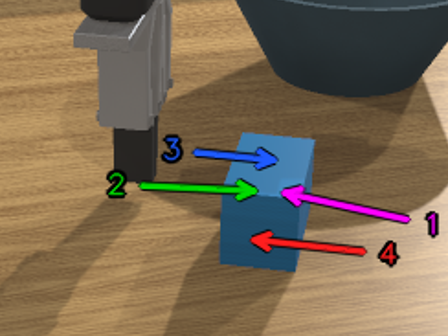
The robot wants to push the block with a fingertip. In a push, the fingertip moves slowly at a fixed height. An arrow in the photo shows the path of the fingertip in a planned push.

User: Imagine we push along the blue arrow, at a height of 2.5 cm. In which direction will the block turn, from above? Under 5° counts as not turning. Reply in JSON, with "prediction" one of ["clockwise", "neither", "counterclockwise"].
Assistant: {"prediction": "clockwise"}
